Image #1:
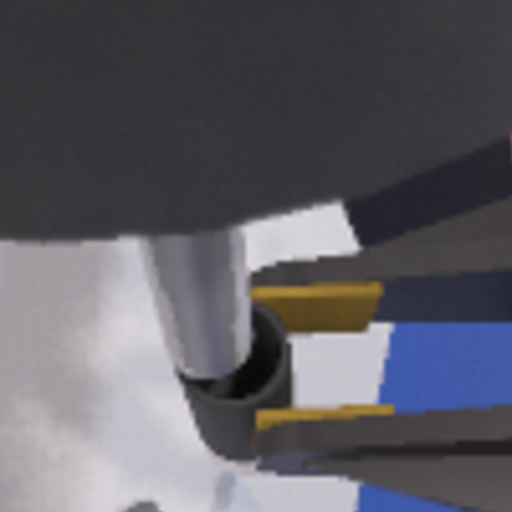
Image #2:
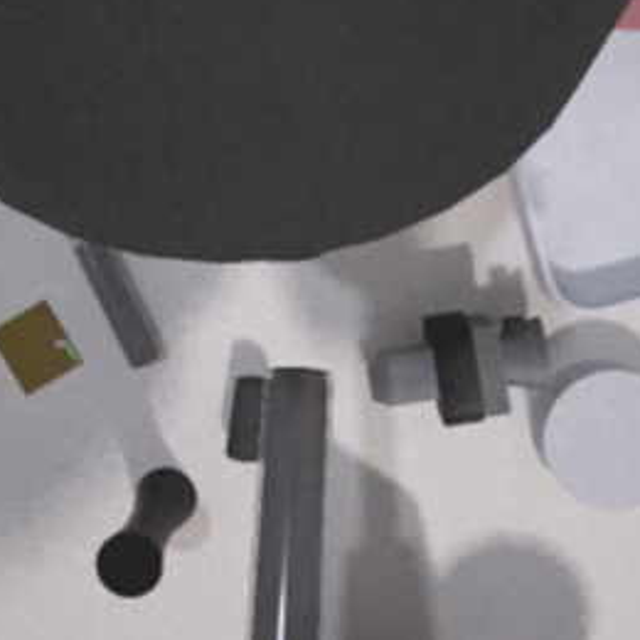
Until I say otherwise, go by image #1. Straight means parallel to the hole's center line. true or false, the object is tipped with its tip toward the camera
true

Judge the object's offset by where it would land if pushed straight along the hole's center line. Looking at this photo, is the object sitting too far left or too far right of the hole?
It's sitting too far left.

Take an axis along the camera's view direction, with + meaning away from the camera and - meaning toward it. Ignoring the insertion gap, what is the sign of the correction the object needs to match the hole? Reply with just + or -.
+

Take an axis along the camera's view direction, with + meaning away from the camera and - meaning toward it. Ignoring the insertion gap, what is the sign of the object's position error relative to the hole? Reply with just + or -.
-
